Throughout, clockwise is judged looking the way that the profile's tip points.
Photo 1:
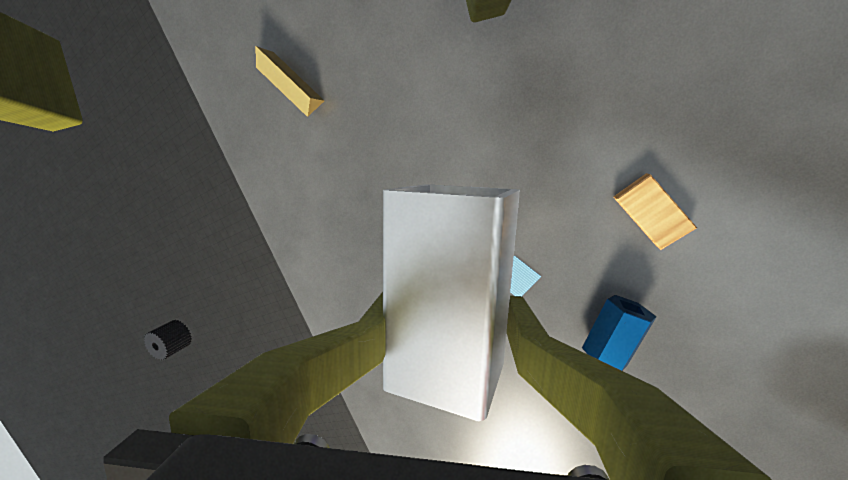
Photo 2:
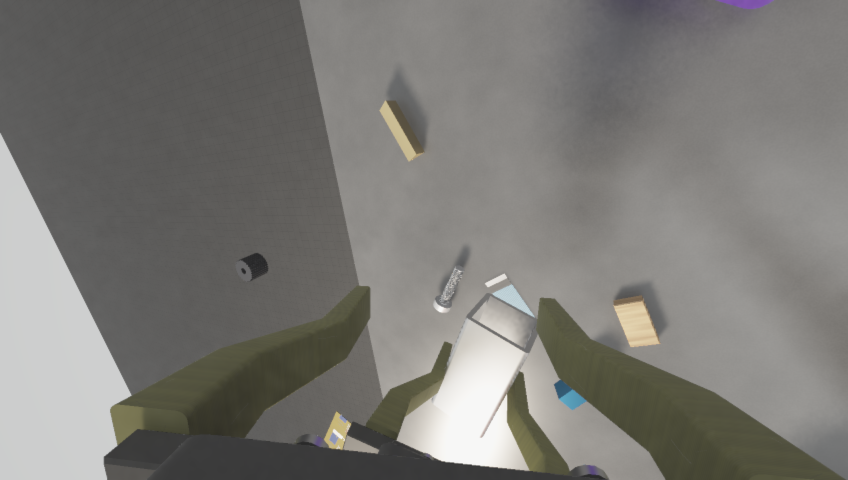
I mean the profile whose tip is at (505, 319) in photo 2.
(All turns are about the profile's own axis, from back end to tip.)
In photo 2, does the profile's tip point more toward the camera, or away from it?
Toward
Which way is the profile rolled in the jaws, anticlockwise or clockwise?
Anticlockwise
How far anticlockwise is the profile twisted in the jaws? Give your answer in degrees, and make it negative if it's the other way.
17
